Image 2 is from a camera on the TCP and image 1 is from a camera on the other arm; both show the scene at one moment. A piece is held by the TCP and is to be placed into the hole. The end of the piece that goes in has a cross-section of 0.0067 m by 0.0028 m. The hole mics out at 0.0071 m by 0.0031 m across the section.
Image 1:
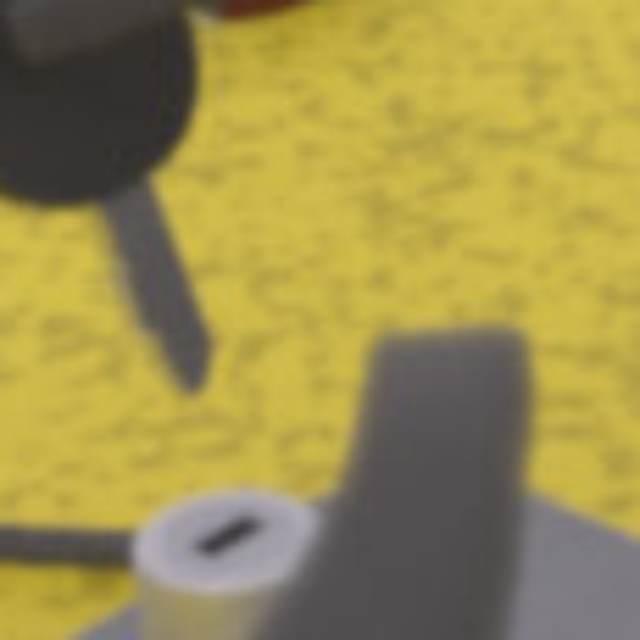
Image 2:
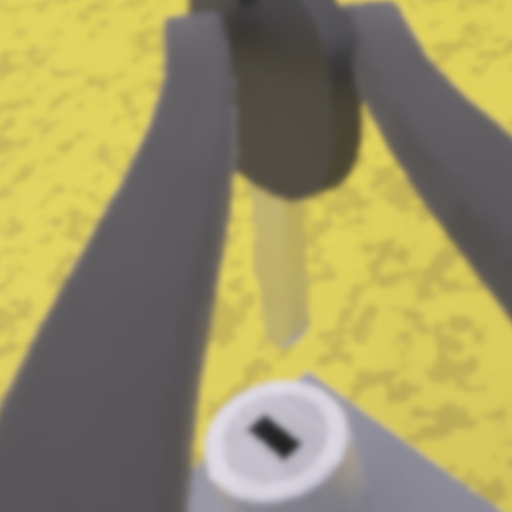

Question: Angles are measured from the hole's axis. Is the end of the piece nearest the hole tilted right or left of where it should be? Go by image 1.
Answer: right
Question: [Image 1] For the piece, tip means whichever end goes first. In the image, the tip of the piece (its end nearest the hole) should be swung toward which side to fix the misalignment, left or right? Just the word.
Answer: left
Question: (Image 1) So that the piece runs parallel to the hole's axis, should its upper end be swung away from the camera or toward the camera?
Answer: Toward
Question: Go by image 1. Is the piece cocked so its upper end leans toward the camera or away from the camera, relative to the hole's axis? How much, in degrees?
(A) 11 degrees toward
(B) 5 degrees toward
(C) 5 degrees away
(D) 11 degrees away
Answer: D
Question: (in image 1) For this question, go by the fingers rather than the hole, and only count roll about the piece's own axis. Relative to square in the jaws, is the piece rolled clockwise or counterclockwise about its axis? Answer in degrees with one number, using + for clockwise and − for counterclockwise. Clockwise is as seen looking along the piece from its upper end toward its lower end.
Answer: -32
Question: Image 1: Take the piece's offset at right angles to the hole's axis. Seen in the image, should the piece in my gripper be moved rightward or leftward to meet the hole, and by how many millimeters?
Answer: Rightward, 1.9 mm
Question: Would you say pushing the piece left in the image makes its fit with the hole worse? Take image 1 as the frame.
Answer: Yes
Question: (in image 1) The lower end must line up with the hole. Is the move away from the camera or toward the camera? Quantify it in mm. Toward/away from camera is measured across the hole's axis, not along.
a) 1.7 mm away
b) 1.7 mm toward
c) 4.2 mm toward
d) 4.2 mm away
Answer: c
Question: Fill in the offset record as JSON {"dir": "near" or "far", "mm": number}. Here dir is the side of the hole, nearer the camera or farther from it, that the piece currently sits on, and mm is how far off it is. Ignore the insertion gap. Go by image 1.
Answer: {"dir": "far", "mm": 4.2}
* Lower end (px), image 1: [189, 391]
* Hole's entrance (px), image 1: [228, 536]
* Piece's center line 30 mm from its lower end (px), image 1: [70, 79]
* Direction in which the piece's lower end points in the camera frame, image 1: [0.29, 0.90, 0.34]
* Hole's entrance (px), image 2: [274, 436]
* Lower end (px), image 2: [283, 341]
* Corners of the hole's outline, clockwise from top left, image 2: [245, 429], [264, 413], [304, 444], [284, 461]
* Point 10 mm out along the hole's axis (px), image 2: [253, 379]
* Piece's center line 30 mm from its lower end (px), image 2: [269, 92]
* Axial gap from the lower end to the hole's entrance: 13.0 mm
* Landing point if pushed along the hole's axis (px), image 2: [308, 417]
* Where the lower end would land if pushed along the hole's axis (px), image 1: [204, 516]
